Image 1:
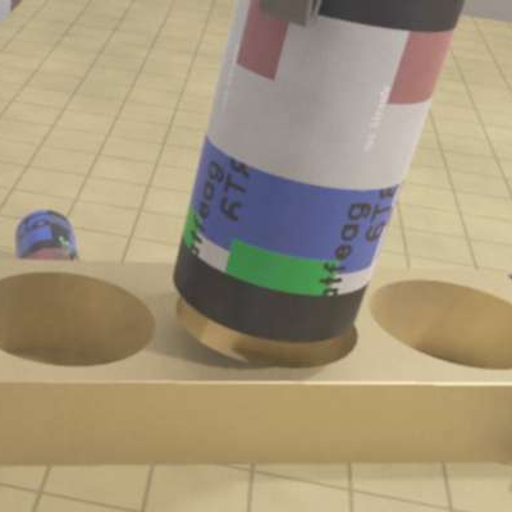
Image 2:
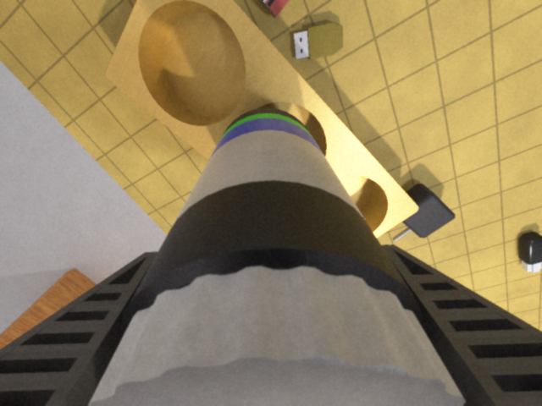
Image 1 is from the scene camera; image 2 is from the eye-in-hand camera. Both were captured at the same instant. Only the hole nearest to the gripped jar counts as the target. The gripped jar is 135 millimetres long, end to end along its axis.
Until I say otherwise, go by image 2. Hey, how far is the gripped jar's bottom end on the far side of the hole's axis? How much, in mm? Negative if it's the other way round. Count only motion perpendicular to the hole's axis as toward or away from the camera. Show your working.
Image 2: leading end at (266, 158), hole at (280, 151)
Image 1: leading end at (262, 299), hole at (266, 318)
Let g be the gap along the axis, d the offset away from image 2's camera, and s the offset to the right in image 2
s ≈ -8.7 mm
In image 2 it looks 4.4 mm out along the axis: 0.3 g + 0.95 d + 0.08 s = 4.4
In image 1 it looks 6.3 mm out along the axis: 0.88 g - 0.23 d + 0.41 s = 6.3
Solving: g = 11.7 mm, d = 1.7 mm
Answer: +1.7
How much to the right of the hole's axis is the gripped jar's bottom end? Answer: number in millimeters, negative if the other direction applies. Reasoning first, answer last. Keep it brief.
Leading end at (266, 158), hole at (280, 151)
Gap along the axis ≈ 11.6 mm
Pushed straight in, it lands at (267, 152)
Its miss has a component of 12.4 px left
Scale that way ≈ 1.42 px/mm
Offset = 12.4 / 1.42 = 8.7 mm
Answer: -8.7
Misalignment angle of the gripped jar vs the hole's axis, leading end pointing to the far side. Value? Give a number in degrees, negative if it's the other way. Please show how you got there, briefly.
If it were straight, the gripped jar would be seen about 19° from end-on
It's seen about 21° from end-on
Its rear end leans 21 - 19 = 2° to the far side, so its leading end points to the near side
Answer: -2
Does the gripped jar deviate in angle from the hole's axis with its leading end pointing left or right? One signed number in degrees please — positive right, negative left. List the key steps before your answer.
Leading end at (266, 158)
50 mm back along its center line: (268, 195)
If it were straight, that would be at (261, 193)
The difference has a component of 7.0 px right
At about 2.09 px/mm, that's 7.0 / 2.09 = 3.3 mm
Its rear end leans asin(3.3 / 50) = 4° that way, so its leading end points left
Answer: -4
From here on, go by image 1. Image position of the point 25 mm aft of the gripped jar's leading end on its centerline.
(281, 231)
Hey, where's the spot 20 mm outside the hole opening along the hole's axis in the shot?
(277, 268)
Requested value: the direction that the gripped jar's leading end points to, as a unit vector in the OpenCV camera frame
[-0.15, 0.84, 0.52]
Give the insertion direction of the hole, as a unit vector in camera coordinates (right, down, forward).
[-0.09, 0.83, 0.55]
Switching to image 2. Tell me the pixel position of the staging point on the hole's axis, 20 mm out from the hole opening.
(280, 161)
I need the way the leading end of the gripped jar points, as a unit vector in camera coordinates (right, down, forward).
[-0.02, -0.54, 0.84]
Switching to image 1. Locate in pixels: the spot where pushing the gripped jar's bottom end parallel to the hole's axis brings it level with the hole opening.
(255, 328)
